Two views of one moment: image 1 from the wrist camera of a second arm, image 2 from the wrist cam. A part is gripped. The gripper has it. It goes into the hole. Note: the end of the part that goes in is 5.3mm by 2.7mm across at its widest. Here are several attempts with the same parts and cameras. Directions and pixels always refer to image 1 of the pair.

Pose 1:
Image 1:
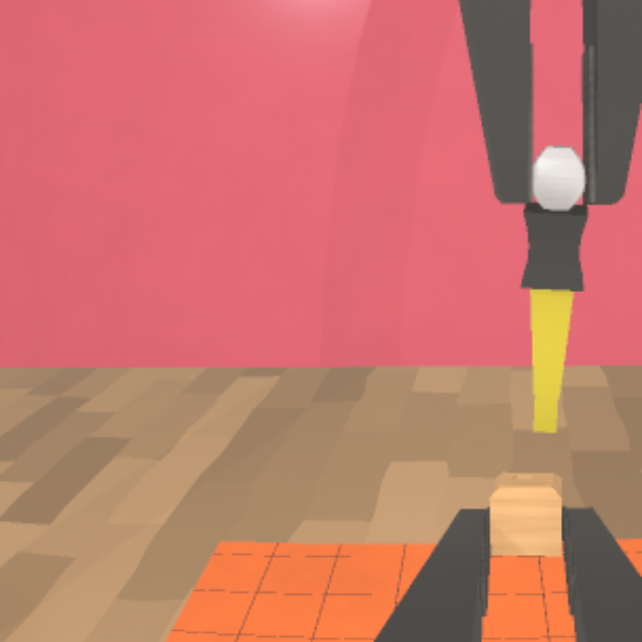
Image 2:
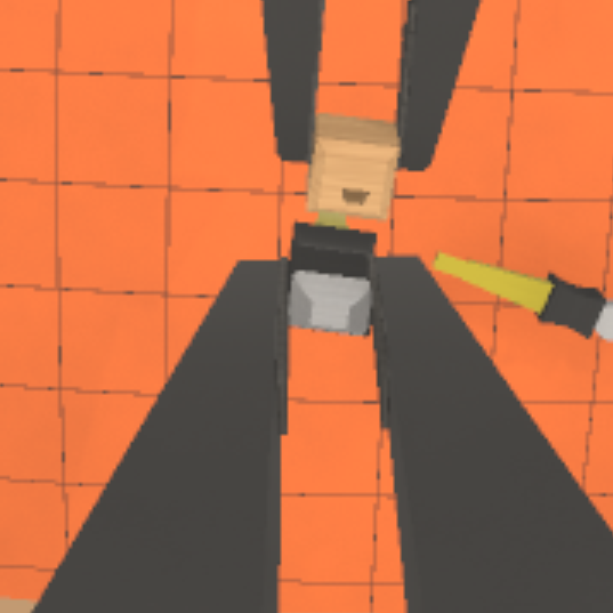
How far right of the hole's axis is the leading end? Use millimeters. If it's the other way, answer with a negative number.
+5
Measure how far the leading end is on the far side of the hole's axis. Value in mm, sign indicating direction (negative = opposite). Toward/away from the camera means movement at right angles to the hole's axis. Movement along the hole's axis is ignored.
0
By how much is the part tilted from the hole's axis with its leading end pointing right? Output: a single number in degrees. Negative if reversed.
-3
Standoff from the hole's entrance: 11 mm

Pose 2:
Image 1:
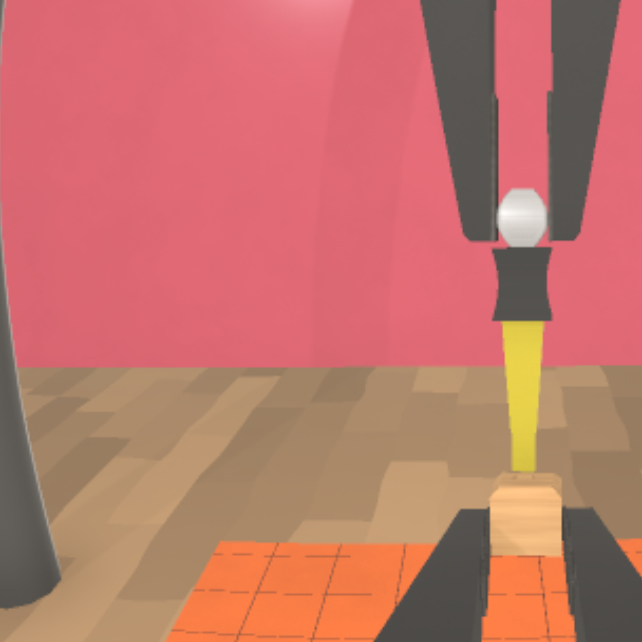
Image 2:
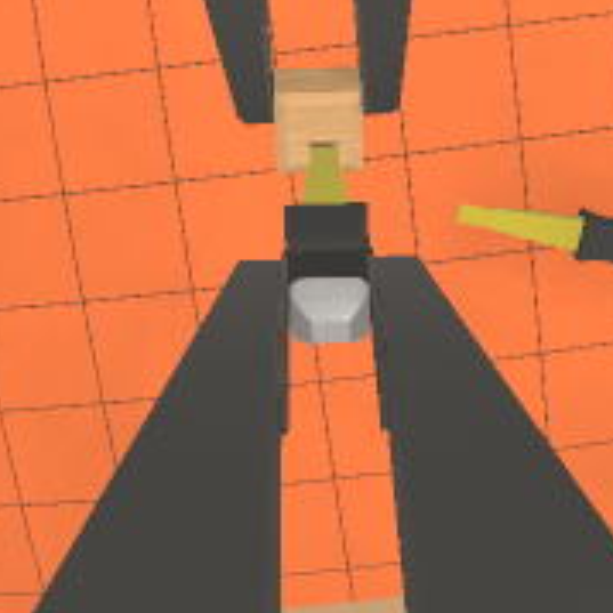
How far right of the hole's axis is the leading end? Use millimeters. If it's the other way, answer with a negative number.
0
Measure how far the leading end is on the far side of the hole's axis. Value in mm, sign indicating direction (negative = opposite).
0
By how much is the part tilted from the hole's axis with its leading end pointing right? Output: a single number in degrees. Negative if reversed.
0
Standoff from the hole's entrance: 2 mm

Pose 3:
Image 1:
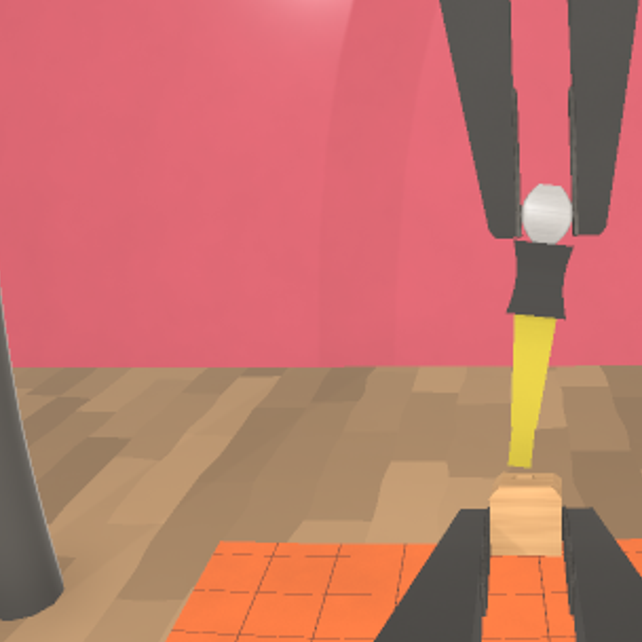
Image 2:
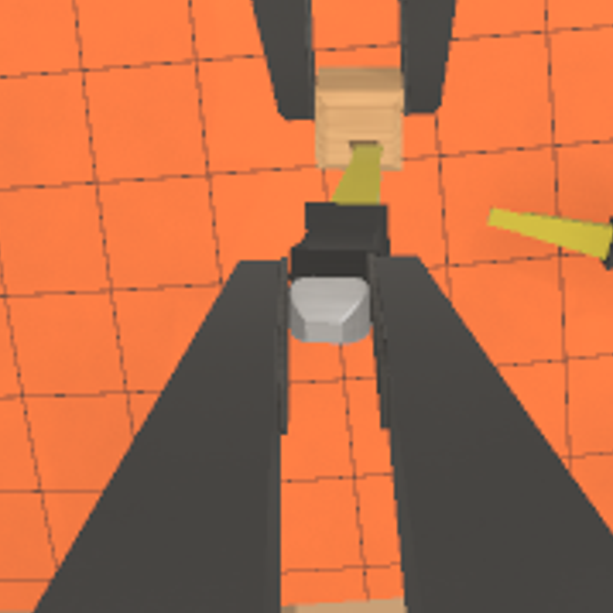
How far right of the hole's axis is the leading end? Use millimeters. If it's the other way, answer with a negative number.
-1
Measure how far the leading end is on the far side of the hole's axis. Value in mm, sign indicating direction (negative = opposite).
0
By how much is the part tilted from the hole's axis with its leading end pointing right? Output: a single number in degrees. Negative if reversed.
-6
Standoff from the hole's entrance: 3 mm

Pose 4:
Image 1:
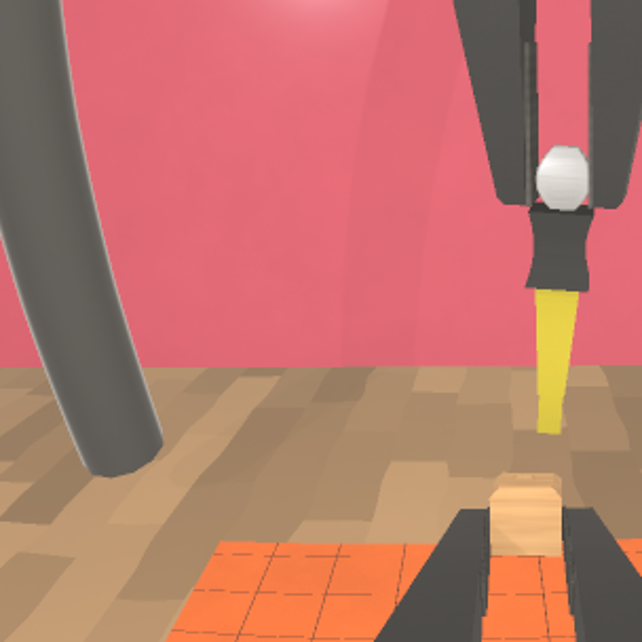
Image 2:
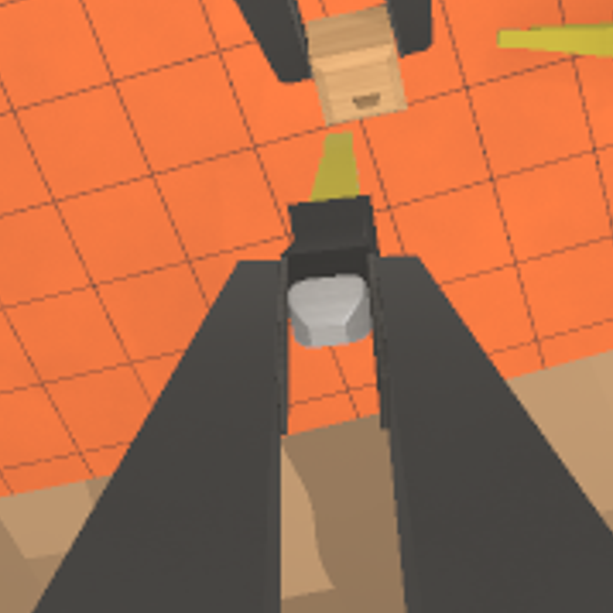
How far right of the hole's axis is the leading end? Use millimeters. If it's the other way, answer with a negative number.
+6
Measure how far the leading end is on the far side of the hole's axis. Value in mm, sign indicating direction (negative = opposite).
-1
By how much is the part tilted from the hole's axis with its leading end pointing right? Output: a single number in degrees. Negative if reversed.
-3
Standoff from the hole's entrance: 11 mm
